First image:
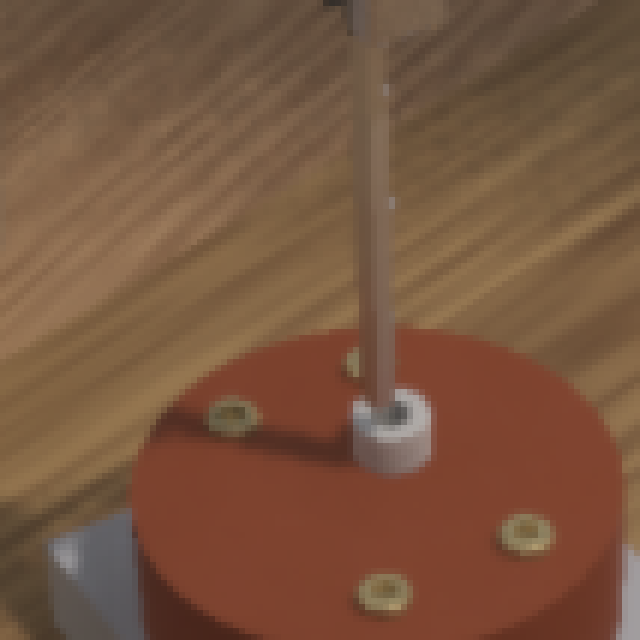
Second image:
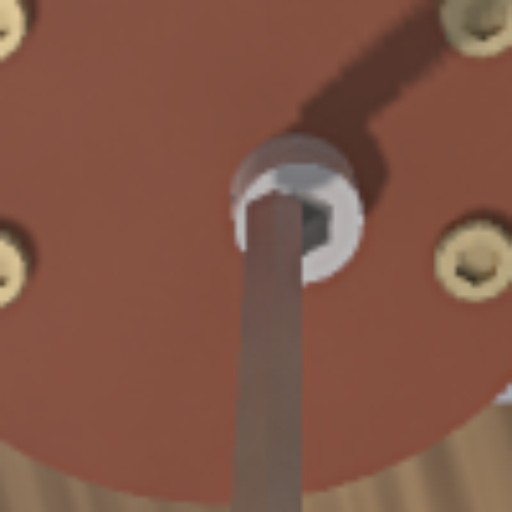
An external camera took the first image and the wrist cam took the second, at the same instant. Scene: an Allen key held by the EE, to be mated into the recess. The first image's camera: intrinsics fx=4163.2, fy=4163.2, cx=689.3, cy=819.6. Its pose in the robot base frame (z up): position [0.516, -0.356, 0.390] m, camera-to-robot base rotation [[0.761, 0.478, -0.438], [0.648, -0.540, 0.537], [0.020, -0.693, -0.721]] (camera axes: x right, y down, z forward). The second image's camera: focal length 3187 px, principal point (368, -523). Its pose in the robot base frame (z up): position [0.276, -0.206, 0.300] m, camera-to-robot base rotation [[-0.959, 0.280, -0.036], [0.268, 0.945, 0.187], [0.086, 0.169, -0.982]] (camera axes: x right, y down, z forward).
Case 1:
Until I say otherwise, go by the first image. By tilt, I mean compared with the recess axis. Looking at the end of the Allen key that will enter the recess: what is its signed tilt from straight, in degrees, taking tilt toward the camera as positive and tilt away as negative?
-4°
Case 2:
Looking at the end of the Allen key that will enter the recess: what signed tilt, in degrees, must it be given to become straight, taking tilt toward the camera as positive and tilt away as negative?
4°
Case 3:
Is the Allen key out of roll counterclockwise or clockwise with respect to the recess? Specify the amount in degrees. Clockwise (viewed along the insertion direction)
0°
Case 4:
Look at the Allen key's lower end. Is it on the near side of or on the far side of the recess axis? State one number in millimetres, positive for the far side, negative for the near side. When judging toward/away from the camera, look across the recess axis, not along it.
-2.7
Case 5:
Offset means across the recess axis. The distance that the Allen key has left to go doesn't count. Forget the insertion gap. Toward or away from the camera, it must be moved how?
Away from the camera
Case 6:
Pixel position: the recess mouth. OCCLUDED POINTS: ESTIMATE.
(390, 413)
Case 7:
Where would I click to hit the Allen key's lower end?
(378, 397)
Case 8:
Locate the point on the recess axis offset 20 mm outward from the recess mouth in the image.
(384, 259)
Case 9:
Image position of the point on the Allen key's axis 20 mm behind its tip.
(373, 249)
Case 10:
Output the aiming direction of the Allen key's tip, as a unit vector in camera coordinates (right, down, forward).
[-0.04, 0.64, 0.77]
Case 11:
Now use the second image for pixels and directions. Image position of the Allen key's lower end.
(274, 217)
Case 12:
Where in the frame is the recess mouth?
(299, 223)
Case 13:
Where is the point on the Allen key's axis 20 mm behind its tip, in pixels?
(271, 354)
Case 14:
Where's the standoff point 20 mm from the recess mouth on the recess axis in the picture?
(321, 364)
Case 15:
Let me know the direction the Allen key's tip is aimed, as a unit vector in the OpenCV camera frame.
[-0.02, -0.14, 0.99]
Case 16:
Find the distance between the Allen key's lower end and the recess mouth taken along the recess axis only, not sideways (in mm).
4.5 mm
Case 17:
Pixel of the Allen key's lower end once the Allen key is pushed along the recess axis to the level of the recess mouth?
(270, 189)
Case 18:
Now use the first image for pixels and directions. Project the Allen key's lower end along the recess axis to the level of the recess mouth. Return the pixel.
(379, 431)
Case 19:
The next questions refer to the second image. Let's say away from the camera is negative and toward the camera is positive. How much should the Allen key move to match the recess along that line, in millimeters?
-2.6 mm
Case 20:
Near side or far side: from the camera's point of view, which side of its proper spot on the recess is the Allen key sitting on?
Near side
